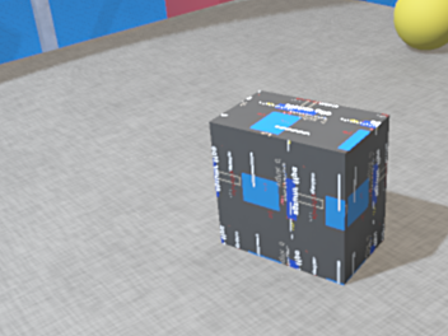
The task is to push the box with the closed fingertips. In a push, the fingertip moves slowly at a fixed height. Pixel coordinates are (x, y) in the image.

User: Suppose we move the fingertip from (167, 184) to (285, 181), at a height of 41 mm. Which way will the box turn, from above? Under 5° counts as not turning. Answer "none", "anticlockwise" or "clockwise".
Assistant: none
